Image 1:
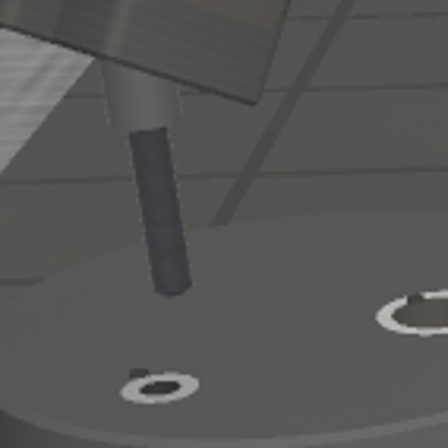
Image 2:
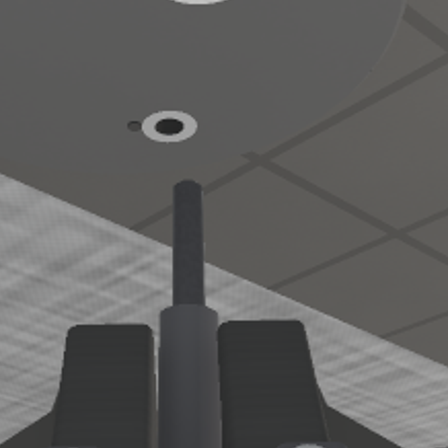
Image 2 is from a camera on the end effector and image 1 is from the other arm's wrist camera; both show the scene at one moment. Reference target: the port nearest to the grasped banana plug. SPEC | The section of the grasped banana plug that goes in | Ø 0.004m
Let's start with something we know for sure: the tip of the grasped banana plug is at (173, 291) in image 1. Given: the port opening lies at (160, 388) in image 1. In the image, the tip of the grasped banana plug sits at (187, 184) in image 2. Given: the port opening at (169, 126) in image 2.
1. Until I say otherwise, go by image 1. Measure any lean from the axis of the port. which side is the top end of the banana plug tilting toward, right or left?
left
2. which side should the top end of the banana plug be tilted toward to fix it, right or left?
right
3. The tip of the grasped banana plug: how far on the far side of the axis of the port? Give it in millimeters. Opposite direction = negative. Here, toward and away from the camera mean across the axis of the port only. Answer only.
-1.0
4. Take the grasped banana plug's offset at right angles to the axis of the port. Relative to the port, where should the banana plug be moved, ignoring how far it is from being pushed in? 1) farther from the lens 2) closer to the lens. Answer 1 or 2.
1
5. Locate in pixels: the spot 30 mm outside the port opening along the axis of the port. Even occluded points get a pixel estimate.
(125, 105)
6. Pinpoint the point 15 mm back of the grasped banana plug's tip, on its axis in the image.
(150, 149)
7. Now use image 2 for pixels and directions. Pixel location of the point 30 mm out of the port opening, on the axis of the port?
(176, 331)
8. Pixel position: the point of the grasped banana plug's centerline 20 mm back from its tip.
(188, 332)
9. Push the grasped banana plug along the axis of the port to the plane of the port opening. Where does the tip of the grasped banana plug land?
(184, 119)
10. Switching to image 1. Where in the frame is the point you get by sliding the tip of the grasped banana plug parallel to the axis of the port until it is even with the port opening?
(185, 389)
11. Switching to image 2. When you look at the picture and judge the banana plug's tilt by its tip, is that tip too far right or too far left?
The tip is too far right.
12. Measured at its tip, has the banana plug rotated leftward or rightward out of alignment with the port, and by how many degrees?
Rightward, 1.9°
